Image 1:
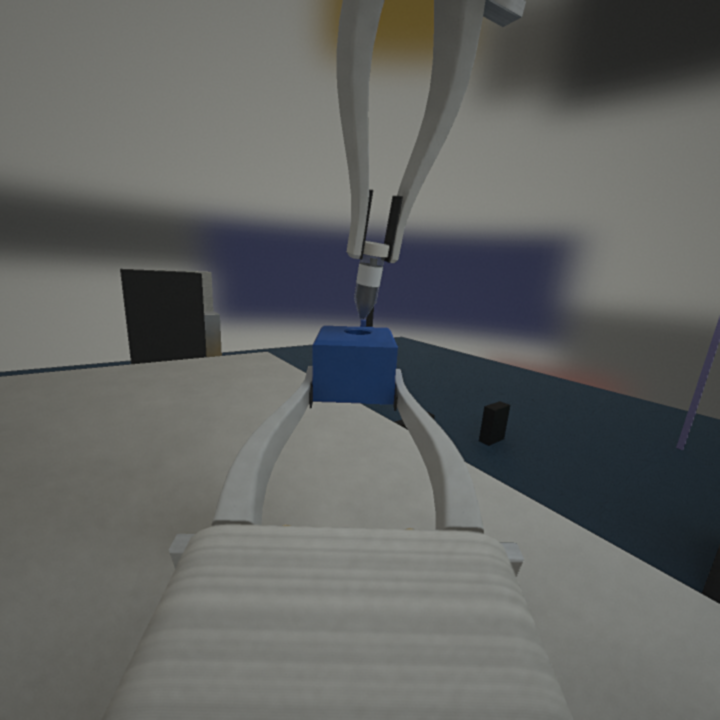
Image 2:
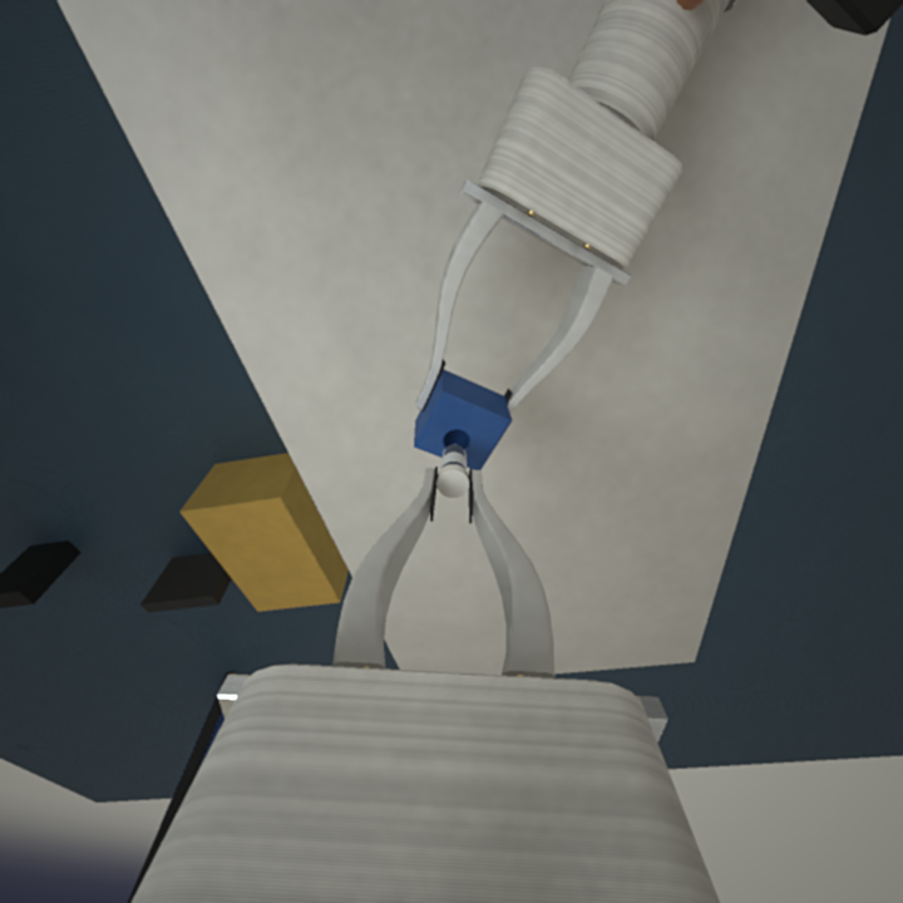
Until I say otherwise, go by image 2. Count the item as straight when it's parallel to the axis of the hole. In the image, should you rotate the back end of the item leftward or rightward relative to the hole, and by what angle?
Rightward, 3°
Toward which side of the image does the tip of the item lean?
Right
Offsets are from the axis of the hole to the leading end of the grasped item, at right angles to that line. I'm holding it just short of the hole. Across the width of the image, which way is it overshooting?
To the left.
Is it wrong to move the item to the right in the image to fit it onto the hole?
No
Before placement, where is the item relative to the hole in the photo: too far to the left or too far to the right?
It's too far to the left.
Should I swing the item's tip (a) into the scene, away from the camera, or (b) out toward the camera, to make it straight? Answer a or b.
b
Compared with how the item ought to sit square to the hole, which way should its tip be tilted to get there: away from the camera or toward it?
Toward it
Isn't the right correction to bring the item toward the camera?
No
